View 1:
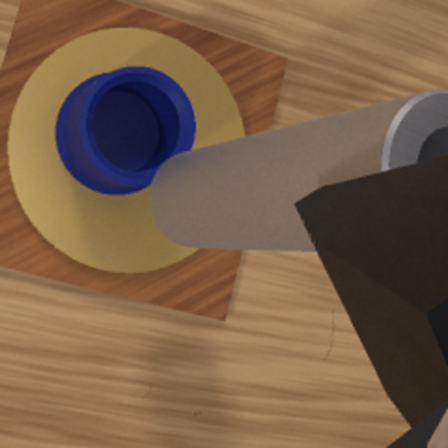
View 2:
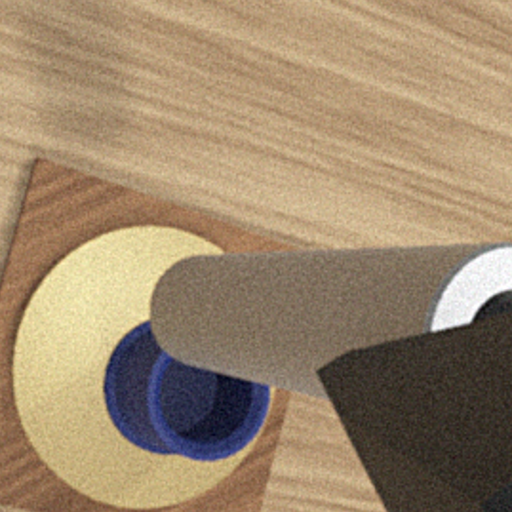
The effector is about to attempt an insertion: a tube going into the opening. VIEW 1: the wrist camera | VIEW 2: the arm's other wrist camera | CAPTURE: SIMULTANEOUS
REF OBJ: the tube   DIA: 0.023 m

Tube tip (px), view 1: [195, 199]
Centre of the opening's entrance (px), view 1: [138, 125]
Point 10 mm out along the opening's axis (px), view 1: [149, 121]
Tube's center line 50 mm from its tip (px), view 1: [294, 188]
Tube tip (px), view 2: [201, 310]
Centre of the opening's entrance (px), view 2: [210, 394]
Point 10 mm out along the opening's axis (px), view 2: [229, 398]
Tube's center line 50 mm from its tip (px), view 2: [316, 322]
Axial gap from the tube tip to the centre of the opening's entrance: 15.6 mm
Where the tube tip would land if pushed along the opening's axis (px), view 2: [173, 309]
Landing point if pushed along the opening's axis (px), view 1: [175, 200]

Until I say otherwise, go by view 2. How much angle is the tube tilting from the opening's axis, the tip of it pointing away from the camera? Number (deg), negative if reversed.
2.4

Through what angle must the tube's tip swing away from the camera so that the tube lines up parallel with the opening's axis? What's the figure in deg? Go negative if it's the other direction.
-2.4

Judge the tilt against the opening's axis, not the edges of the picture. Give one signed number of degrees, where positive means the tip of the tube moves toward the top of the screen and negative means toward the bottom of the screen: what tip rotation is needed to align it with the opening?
-1.6

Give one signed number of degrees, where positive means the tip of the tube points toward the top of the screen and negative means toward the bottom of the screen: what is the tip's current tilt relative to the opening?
1.6

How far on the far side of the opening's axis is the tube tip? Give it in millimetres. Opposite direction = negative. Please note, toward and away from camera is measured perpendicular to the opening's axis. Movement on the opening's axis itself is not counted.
-11.8

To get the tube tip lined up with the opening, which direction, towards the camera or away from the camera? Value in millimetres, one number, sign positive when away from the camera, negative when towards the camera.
11.8
